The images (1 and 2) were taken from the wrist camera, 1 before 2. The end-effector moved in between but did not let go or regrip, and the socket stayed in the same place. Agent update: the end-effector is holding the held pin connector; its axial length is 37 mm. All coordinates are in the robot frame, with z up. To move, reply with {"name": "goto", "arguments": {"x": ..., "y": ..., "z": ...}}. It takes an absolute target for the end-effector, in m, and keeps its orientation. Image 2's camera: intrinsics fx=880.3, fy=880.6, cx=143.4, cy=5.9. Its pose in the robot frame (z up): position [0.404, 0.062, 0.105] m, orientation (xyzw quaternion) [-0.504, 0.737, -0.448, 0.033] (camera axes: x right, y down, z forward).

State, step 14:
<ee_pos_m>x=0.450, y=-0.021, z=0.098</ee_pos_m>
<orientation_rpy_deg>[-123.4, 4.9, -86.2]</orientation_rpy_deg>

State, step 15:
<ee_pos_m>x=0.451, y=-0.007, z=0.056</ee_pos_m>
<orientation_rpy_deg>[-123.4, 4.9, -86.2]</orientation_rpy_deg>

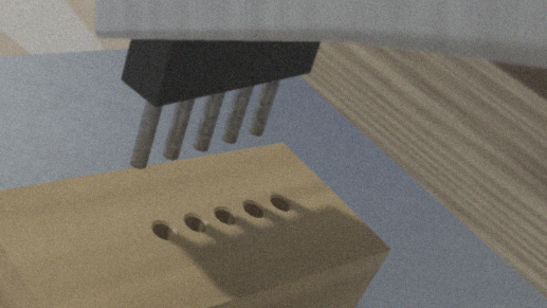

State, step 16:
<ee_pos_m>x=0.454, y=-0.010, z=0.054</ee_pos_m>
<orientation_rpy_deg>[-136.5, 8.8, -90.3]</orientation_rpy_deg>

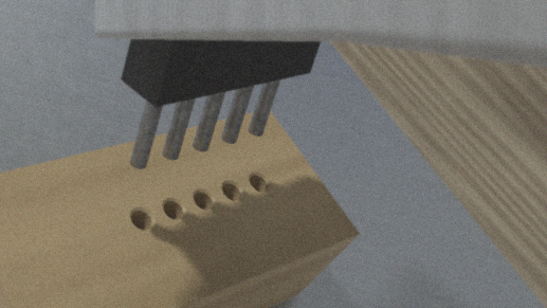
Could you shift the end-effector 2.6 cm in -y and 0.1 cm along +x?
{"name": "goto", "arguments": {"x": 0.455, "y": -0.036, "z": 0.054}}
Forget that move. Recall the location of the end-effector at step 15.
x=0.451, y=-0.007, z=0.056
